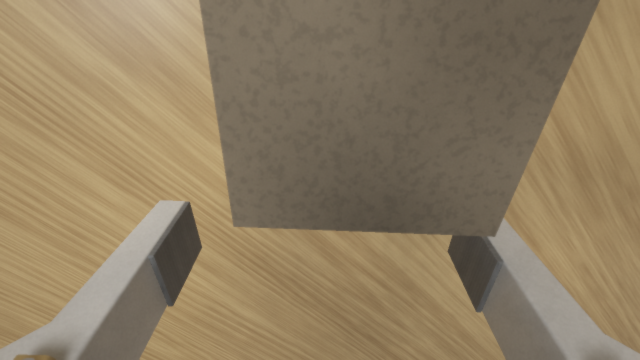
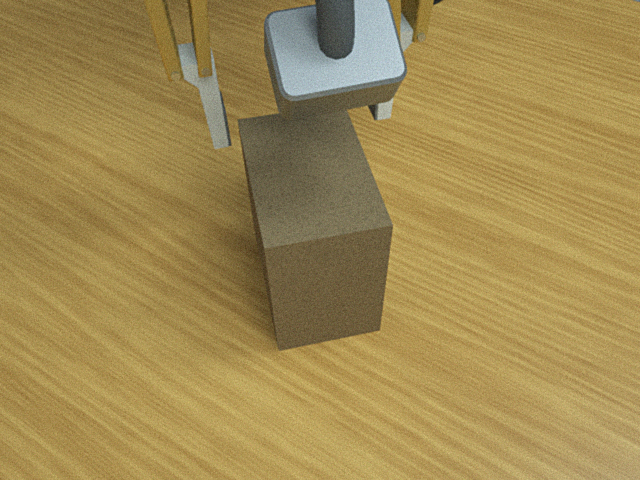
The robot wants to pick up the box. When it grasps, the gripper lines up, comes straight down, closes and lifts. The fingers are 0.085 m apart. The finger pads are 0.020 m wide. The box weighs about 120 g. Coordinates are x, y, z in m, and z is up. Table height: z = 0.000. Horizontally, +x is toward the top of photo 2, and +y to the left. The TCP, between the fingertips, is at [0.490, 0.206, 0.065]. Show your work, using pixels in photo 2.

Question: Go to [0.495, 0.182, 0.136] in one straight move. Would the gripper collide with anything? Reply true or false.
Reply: Path of the gripper's tip: [300, 122] to [342, 2]
Height above the table: 0.065 m to 0.136 m
Nothing is in the way.
Answer: false
